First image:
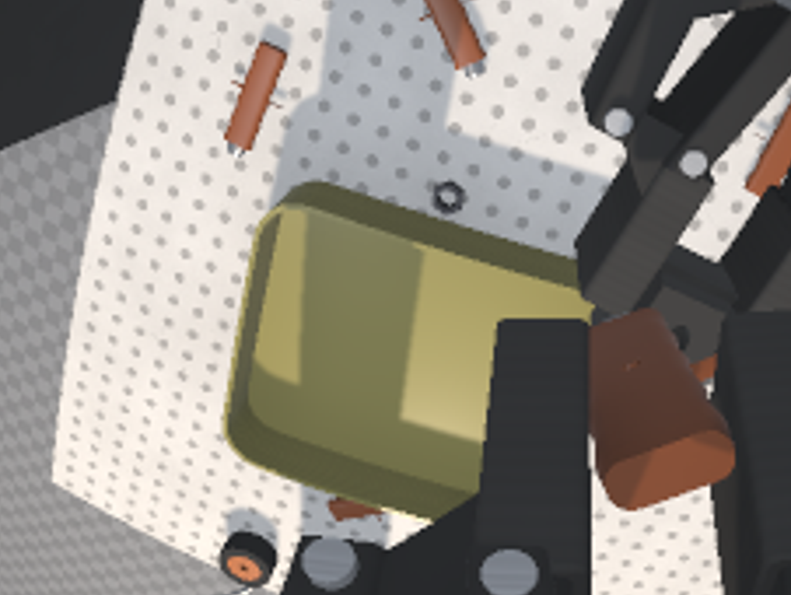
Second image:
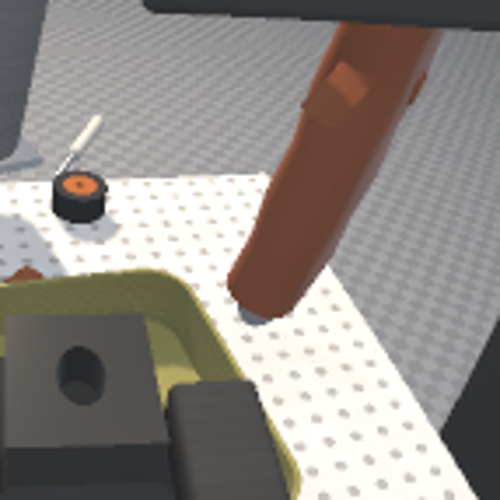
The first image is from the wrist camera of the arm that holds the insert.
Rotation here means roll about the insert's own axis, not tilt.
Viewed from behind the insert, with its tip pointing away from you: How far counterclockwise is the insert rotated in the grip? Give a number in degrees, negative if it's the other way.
+19
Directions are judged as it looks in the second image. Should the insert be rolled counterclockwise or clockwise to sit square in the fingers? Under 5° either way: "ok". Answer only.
Clockwise
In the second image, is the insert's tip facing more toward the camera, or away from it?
Away
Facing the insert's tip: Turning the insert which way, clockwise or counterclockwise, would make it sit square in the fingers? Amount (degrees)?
19° counterclockwise
